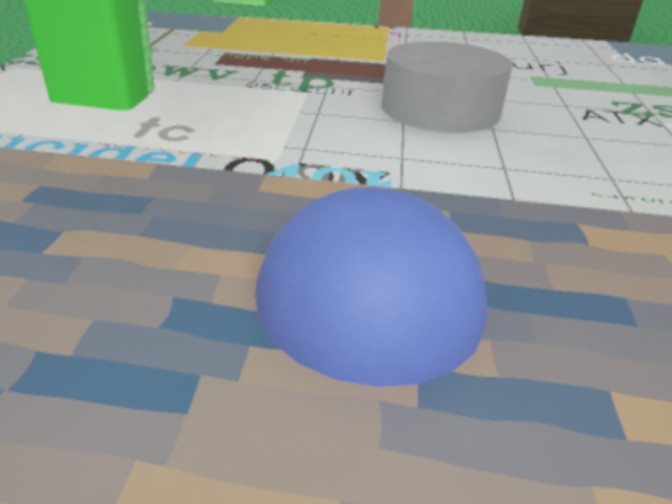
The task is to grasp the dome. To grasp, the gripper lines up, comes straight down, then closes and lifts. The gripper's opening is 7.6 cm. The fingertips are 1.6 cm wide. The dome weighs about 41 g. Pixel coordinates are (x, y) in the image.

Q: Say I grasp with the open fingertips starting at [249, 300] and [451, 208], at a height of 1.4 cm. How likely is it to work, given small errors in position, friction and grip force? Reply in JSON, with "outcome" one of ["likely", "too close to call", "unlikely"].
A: {"outcome": "too close to call"}
